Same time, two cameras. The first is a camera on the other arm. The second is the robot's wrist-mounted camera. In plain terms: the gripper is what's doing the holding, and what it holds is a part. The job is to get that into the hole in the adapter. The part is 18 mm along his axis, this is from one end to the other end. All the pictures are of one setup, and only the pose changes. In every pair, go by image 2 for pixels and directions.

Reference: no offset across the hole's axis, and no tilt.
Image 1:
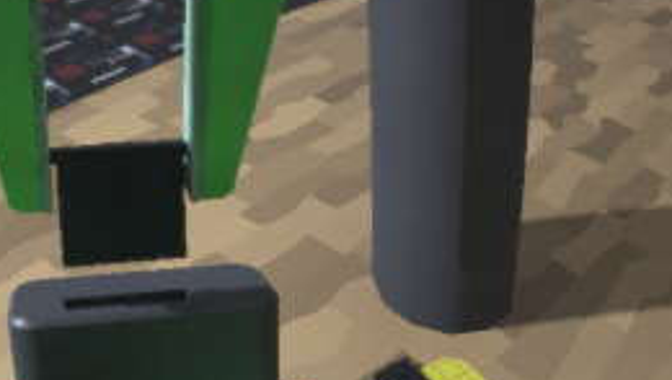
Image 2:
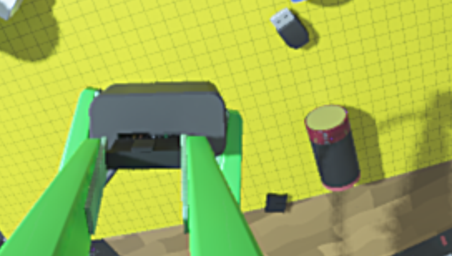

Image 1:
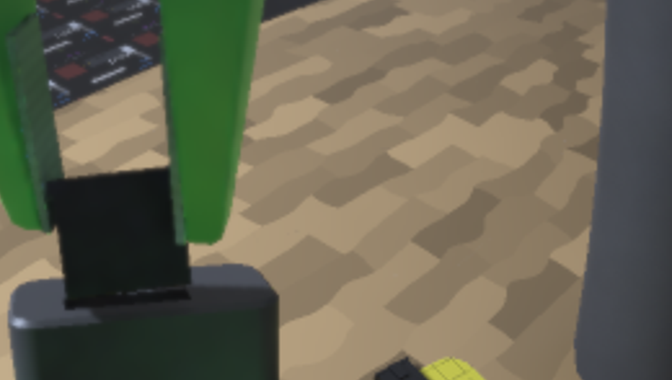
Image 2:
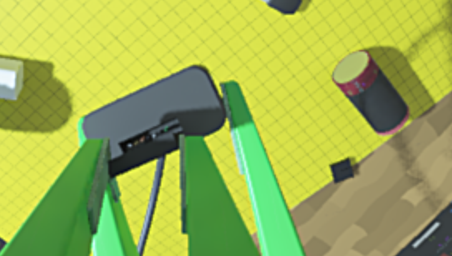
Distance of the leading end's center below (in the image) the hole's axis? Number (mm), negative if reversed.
+3.3
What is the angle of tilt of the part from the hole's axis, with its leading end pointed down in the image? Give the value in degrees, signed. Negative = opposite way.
+6
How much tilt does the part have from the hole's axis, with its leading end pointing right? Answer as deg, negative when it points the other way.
+6
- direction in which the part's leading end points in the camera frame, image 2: [0.12, 0.05, 0.99]

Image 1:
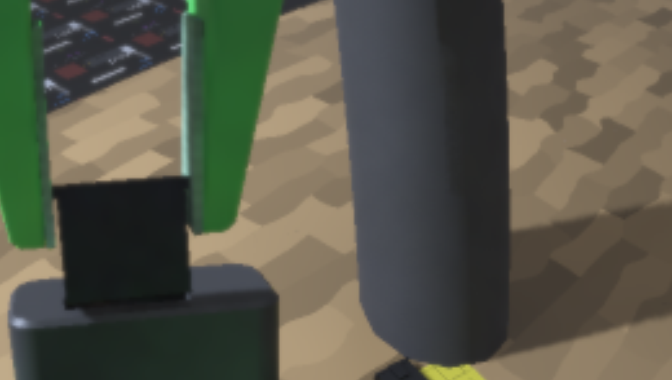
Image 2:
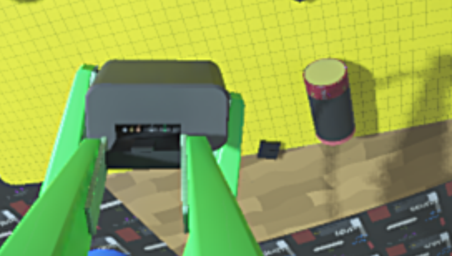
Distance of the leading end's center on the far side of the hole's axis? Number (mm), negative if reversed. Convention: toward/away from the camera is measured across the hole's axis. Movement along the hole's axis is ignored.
+3.6
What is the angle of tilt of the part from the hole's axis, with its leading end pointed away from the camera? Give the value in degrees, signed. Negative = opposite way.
+9
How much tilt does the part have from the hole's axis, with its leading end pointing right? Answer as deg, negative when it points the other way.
+2
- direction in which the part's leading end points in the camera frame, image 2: [-0.03, -0.11, 0.99]

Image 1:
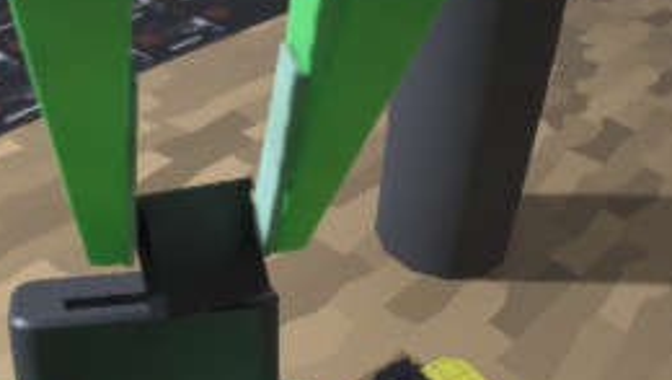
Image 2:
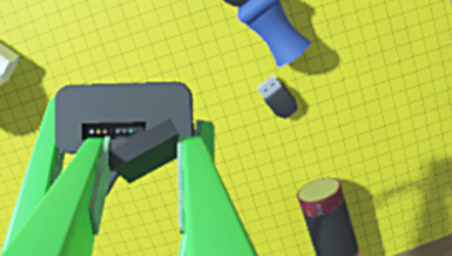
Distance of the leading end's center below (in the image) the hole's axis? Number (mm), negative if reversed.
+9.6
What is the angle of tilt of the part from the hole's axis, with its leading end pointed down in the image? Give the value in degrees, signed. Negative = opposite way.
+17
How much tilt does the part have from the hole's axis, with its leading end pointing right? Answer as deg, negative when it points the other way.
+8
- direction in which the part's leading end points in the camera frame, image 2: [0.13, 0.44, 0.89]

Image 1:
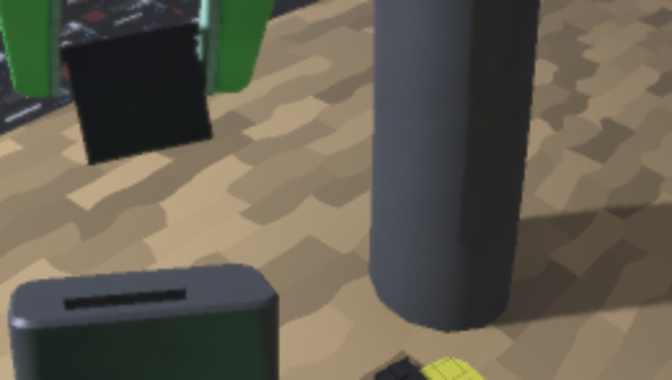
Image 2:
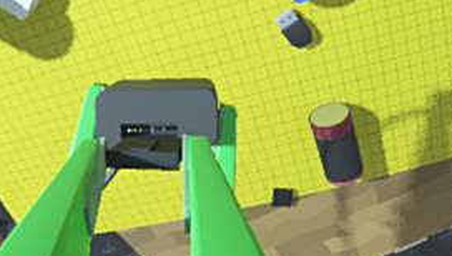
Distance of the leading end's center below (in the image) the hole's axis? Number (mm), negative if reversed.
-0.7
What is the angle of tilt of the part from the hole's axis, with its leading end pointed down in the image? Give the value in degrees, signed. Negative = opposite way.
-1
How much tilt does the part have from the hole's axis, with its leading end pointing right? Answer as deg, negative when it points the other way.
+9
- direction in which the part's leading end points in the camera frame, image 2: [0.16, -0.12, 0.98]
